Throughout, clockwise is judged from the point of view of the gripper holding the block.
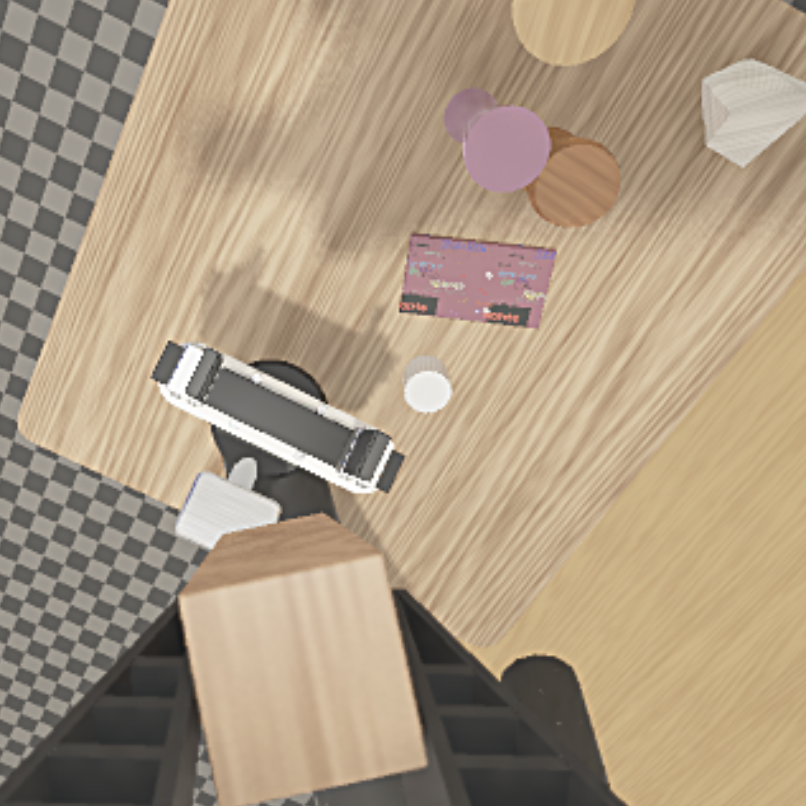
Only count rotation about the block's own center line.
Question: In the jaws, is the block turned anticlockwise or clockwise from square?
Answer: anticlockwise
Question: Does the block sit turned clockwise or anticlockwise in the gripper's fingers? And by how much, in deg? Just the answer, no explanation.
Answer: 13° anticlockwise
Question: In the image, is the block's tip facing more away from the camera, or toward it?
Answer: away
